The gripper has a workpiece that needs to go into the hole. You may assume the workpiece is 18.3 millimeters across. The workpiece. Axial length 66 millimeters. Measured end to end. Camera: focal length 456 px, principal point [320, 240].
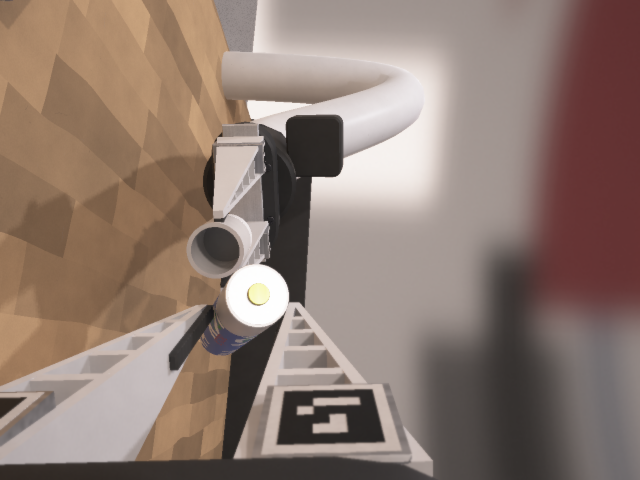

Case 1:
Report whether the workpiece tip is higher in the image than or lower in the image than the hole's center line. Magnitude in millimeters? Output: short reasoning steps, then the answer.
Tip at [221, 332], hole at [215, 250]
Gap along the axis ≈ 9.6 mm
Pushed straight in, it lands at [225, 324]
Its miss has a component of 73.7 px toward the bottom of the picture
Scale that way ≈ 2.31 px/mm
Offset = 73.7 / 2.31 = 31.9 mm
So: lower, 31.9 mm

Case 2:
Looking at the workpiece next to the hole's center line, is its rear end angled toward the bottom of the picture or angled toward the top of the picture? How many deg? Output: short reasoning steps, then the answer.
Tip at [221, 332]
50 mm back along its center line: [247, 306]
If it were straight, that would be at [194, 394]
The difference has a component of 75.1 px toward the top of the picture
At about 3.14 px/mm, that's 75.1 / 3.14 = 23.9 mm
Its rear end leans asin(23.9 / 50) = 29° that way, so its tip points toward the bottom of the picture
So: up, 29 degrees

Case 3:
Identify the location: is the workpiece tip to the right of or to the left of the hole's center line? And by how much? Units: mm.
right, 3.1 mm

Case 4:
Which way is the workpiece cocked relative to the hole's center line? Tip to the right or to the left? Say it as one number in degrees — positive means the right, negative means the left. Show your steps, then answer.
Tip at [221, 332]
50 mm back along its center line: [247, 306]
If it were straight, that would be at [194, 394]
The difference has a component of 50.9 px to the right
At about 3.34 px/mm, that's 50.9 / 3.34 = 15.2 mm
Its rear end leans asin(15.2 / 50) = 18° that way, so its tip points to the left
So: -18
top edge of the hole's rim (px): [214, 227]
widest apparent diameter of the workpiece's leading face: 46 px
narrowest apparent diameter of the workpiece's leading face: 45 px
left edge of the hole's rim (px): [190, 251]
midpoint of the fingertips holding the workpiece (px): [248, 310]
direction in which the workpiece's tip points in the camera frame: [-0.34, 0.34, 0.87]
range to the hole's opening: 19.3 cm
